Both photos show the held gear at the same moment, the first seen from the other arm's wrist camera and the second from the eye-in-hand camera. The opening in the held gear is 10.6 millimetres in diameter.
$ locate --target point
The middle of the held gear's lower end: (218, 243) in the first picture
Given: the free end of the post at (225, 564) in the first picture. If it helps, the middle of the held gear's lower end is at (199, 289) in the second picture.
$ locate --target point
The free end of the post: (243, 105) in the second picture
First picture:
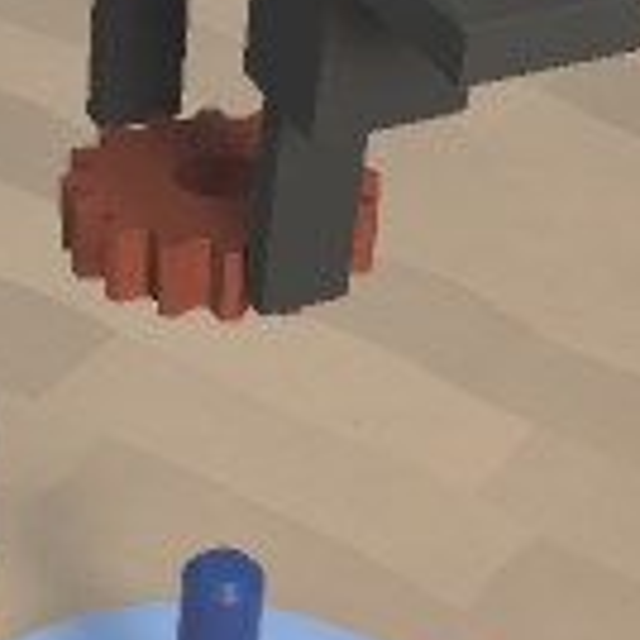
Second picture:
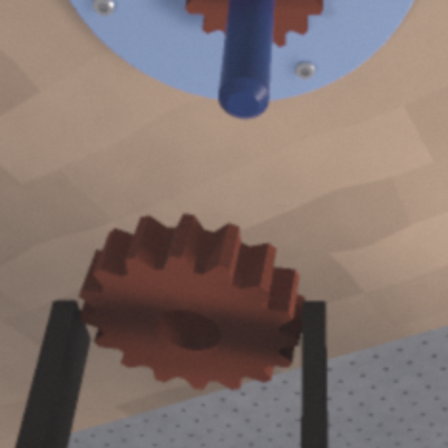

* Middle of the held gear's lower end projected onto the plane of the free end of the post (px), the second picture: (219, 114)
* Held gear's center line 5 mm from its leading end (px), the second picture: (192, 313)
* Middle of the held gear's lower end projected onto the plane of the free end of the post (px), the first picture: (190, 544)
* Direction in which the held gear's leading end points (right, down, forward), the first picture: [-0.01, 0.85, 0.53]
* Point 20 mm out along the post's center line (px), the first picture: (238, 437)
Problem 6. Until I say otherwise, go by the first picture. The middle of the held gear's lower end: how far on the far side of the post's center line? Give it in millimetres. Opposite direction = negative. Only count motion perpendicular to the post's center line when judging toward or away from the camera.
3.0
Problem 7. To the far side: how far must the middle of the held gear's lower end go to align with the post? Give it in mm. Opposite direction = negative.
-3.0
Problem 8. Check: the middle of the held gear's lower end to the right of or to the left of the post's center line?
Left
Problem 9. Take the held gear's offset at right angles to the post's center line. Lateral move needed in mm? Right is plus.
4.5 mm
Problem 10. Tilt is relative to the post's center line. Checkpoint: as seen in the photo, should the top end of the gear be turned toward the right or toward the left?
right
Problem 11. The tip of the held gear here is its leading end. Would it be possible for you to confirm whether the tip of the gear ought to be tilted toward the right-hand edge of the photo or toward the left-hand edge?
It ought to be tilted toward the left-hand edge.
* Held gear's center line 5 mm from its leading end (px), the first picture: (219, 203)
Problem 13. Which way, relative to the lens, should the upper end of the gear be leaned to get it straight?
Toward the lens
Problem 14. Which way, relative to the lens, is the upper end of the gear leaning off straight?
Away from the lens
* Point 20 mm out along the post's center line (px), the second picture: (237, 174)
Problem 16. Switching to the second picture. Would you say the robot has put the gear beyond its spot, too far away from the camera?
Yes
